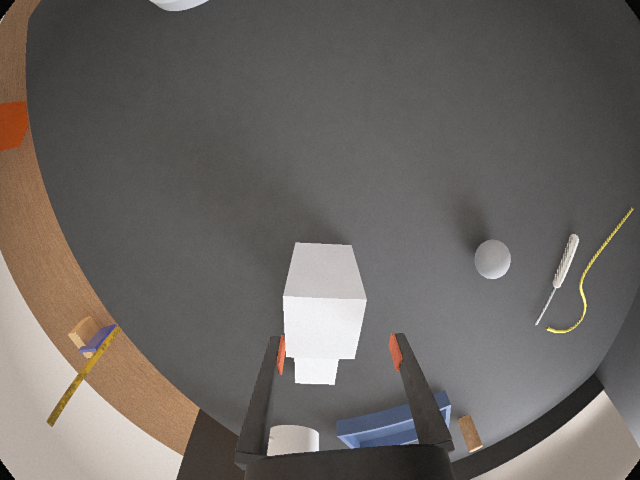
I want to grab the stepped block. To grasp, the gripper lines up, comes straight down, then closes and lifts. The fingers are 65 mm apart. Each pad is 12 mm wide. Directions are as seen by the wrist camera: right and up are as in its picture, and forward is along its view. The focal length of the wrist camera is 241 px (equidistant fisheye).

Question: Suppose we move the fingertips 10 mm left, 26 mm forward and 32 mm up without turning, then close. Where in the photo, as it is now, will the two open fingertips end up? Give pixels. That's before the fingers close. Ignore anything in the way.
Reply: (275, 283) and (368, 283)

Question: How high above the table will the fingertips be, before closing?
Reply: 31 mm

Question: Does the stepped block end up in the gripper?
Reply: Yes.

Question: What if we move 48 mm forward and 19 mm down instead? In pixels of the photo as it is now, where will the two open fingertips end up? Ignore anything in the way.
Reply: (293, 338) and (372, 337)

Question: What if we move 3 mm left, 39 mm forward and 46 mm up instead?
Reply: (286, 261) and (374, 260)
